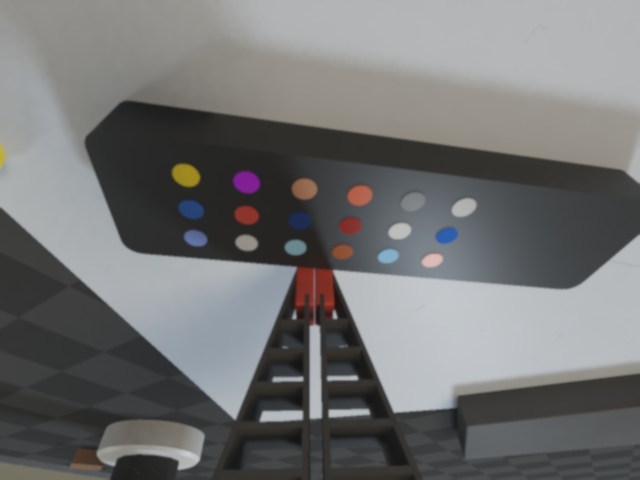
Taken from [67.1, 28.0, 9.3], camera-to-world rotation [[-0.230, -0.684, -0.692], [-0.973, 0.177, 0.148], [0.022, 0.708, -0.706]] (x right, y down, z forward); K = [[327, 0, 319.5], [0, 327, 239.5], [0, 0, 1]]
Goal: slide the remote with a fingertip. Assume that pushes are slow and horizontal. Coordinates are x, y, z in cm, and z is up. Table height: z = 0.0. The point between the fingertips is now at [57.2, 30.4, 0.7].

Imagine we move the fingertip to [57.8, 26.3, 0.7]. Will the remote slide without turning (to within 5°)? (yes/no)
no

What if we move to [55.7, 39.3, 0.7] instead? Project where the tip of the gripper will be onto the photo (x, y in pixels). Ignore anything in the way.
[142, 317]

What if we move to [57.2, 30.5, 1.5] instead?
[310, 284]

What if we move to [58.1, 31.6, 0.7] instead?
[280, 258]

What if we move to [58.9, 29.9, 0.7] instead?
[315, 236]

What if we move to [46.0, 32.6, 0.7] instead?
[322, 379]

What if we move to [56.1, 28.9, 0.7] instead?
[354, 277]
